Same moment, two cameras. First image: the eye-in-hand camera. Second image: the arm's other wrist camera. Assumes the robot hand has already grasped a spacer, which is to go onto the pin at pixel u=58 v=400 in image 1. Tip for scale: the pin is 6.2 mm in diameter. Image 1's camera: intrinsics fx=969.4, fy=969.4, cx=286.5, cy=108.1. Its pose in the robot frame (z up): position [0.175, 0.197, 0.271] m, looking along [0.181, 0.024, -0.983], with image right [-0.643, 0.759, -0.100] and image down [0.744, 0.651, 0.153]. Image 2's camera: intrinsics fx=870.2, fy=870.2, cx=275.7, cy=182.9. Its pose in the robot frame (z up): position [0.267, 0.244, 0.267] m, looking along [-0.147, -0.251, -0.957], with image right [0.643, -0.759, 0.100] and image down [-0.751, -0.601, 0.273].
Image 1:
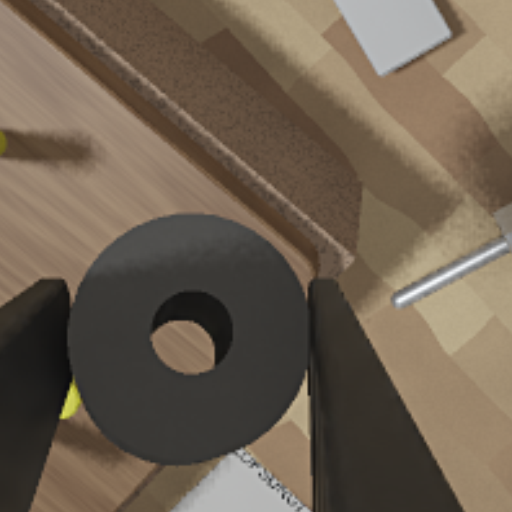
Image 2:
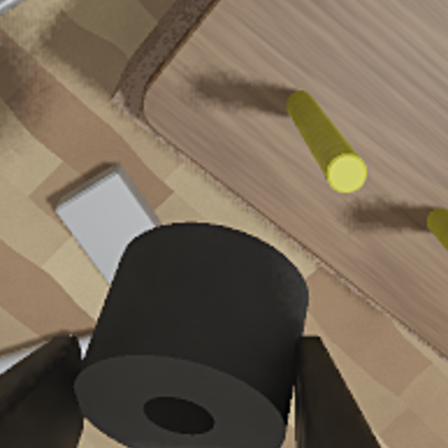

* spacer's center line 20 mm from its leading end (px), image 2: (180, 409)
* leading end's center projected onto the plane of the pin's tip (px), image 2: (211, 256)
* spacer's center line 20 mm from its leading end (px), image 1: (191, 332)
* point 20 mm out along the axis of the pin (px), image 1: (6, 470)
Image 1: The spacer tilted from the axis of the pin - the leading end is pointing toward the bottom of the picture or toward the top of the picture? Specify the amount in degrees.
down, 30.0°
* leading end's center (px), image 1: (180, 355)
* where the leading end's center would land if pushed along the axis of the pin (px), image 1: (196, 323)
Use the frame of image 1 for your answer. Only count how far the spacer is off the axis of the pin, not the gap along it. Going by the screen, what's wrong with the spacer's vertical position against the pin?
It's high
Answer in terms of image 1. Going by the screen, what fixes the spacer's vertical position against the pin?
Bring it lower
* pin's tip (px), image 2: (347, 174)
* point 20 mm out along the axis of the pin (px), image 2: (374, 214)
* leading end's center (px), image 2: (214, 284)
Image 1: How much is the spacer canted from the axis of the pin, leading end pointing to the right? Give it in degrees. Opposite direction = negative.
-14.5
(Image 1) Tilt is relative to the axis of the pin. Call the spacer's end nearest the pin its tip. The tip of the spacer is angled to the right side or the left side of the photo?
It is angled to the left side.
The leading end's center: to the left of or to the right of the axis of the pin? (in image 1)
right
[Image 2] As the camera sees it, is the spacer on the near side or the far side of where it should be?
the far side
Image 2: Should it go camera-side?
Yes.
